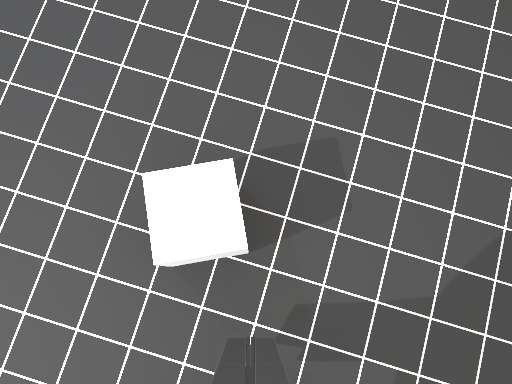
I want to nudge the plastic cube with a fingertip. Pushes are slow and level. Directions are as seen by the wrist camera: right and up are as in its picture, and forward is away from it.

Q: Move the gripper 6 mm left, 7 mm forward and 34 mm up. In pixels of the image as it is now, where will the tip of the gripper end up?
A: [228, 225]

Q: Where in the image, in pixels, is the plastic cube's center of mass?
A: [199, 216]

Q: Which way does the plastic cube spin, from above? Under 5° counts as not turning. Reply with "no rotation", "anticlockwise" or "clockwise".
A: anticlockwise
